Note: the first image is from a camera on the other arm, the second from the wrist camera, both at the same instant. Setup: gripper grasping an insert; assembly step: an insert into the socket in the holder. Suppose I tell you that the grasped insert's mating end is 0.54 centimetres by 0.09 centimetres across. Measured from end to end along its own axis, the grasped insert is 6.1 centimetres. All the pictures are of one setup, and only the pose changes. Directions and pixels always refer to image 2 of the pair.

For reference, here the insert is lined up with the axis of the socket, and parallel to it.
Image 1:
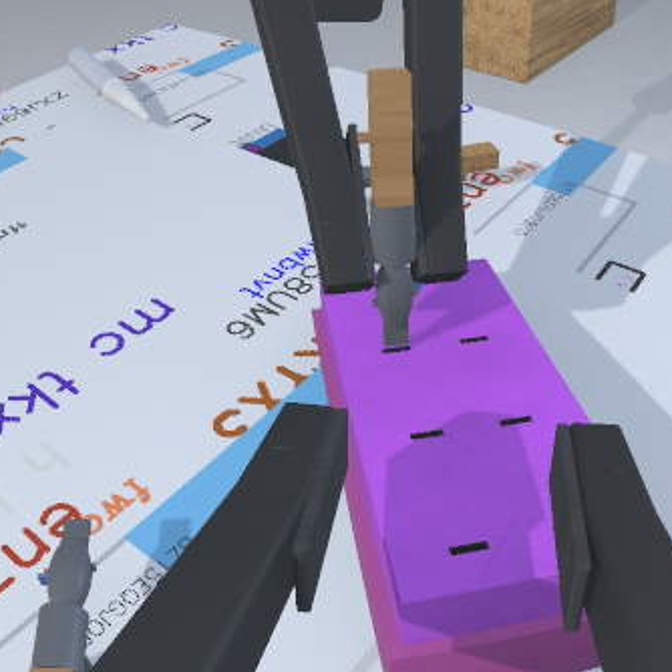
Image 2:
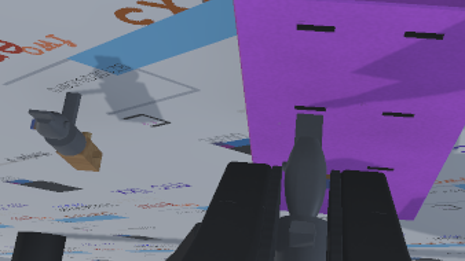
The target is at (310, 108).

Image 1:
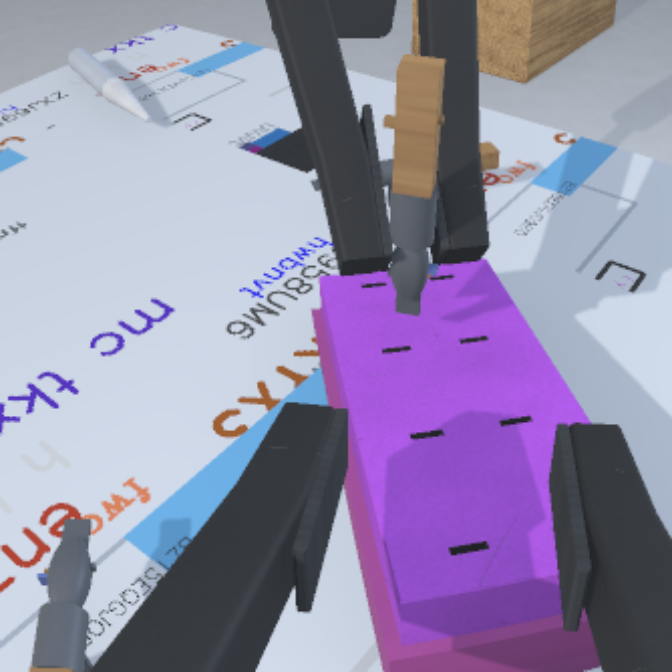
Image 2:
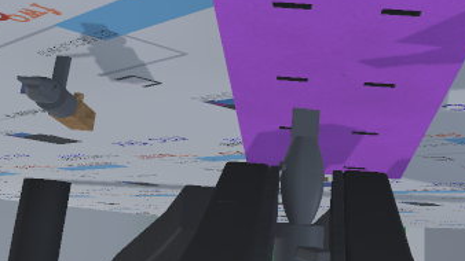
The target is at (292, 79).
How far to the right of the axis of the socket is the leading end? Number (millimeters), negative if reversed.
3.2
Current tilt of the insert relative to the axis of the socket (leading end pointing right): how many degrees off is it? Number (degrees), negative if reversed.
-1
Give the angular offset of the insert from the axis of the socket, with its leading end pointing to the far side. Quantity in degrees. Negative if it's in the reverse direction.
-14
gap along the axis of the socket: 7.3 mm

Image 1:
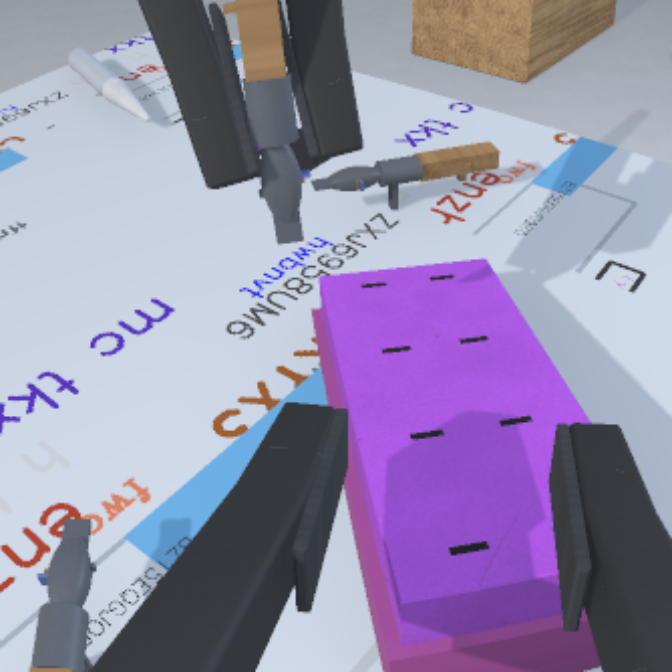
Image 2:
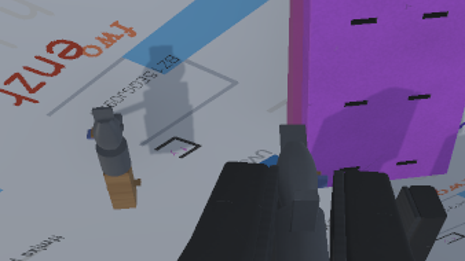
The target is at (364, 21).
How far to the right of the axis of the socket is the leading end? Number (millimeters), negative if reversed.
-20.6
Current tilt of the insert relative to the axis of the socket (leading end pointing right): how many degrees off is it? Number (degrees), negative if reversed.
3
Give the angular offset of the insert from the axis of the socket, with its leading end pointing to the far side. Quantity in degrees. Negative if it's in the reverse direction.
4
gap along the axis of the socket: 28.6 mm

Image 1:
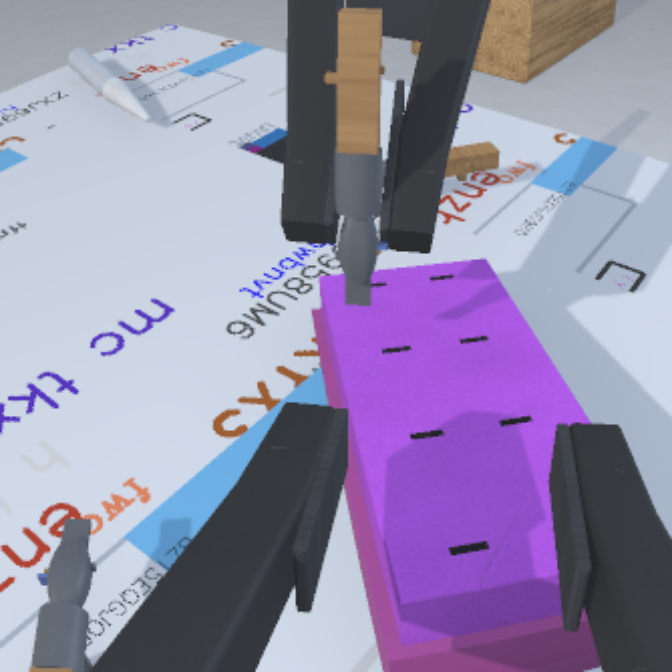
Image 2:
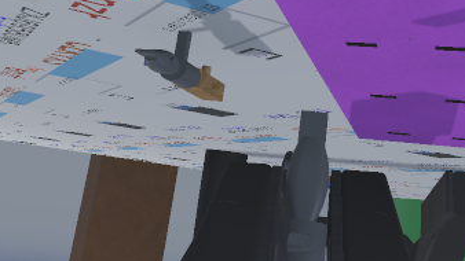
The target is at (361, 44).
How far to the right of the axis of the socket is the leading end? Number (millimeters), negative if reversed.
-7.3
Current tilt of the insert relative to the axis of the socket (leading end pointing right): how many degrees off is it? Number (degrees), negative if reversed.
-2
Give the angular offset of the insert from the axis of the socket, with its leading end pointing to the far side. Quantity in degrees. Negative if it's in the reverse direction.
1
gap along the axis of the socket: 13.9 mm

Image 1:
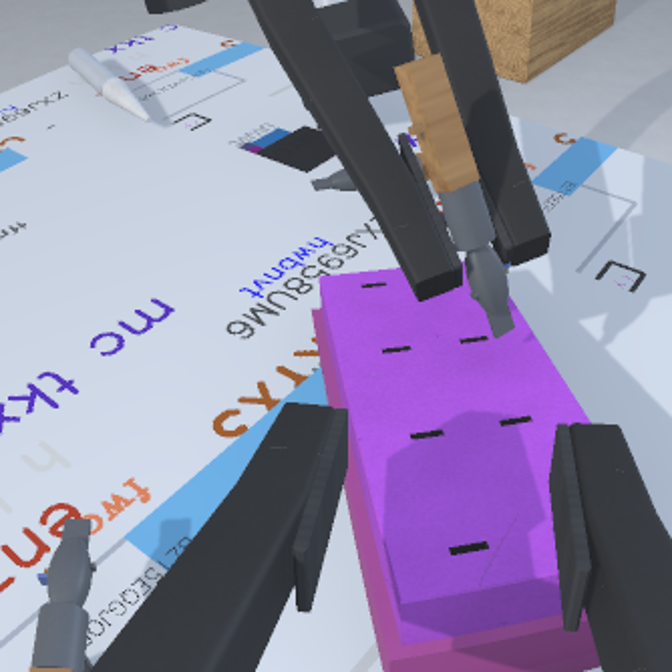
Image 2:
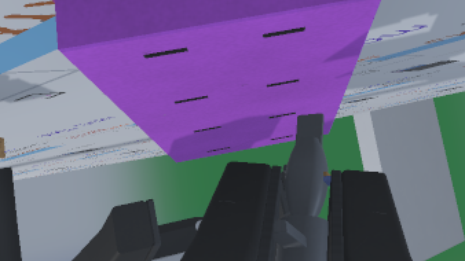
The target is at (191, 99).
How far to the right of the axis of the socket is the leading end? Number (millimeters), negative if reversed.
22.4
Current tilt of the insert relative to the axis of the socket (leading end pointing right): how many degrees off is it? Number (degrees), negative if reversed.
15
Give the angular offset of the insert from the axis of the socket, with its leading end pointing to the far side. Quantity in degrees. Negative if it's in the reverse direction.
13
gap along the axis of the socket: 5.6 mm
